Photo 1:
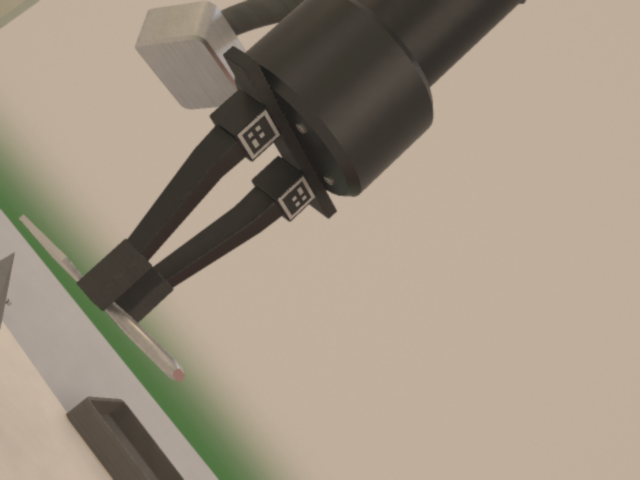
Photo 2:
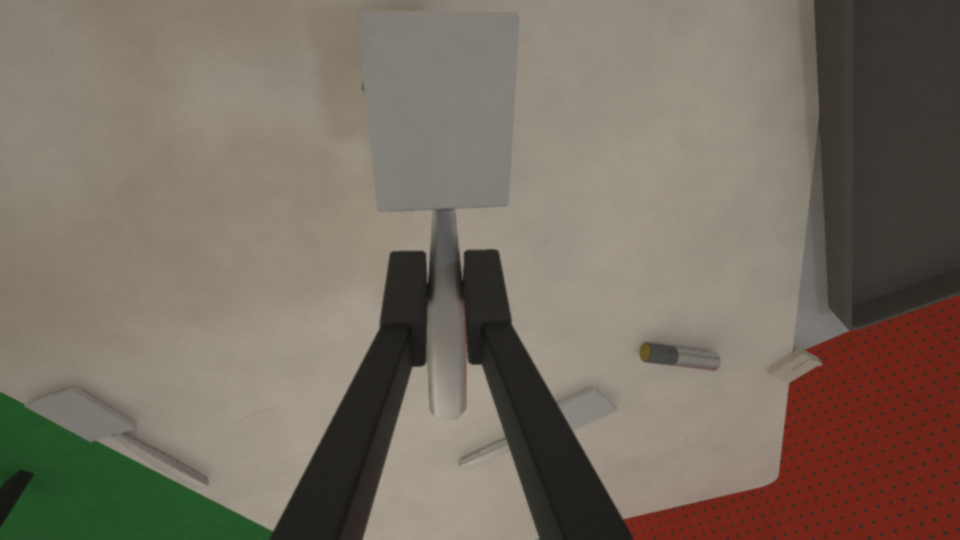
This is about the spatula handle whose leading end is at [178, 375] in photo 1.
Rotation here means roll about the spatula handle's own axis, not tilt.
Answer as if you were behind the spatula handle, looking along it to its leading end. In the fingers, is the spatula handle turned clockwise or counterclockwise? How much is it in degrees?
5° counterclockwise

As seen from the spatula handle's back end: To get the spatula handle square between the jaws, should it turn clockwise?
yes

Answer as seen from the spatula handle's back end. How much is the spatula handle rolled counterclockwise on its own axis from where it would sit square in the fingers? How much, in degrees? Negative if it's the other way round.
+5

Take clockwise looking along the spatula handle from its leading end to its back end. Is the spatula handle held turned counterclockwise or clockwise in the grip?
clockwise
